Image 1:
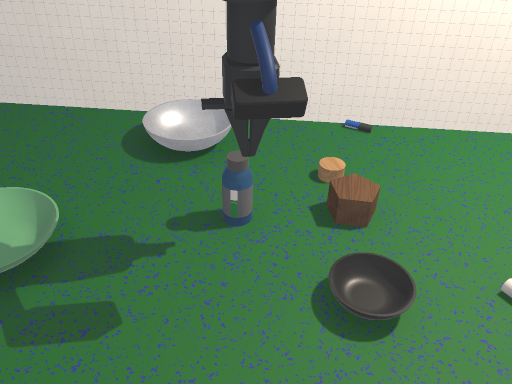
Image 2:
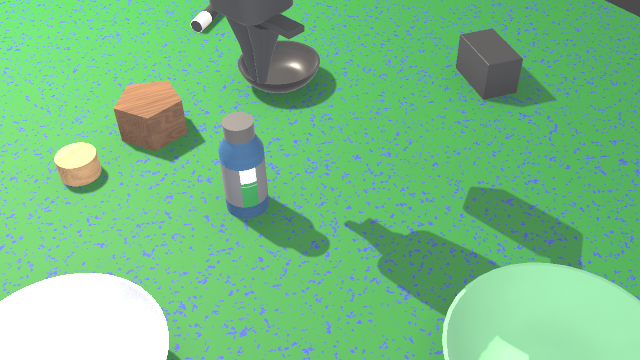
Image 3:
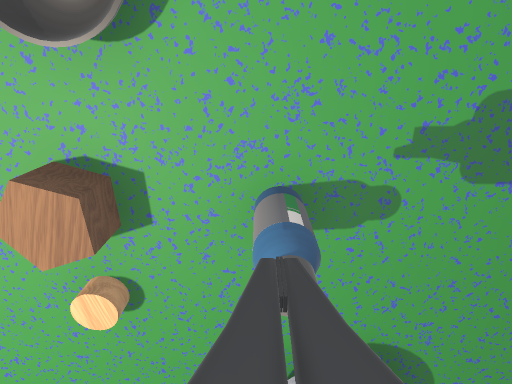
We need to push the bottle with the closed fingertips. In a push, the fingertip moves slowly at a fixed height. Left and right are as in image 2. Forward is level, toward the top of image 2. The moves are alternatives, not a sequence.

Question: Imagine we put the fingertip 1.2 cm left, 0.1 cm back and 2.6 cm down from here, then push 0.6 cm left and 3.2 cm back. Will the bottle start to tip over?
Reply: Yes.

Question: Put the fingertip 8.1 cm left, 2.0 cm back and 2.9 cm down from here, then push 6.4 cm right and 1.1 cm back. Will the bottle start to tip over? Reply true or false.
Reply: true

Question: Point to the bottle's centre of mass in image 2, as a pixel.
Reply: [243, 169]

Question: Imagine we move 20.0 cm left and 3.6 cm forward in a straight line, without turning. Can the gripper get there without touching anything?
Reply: Yes
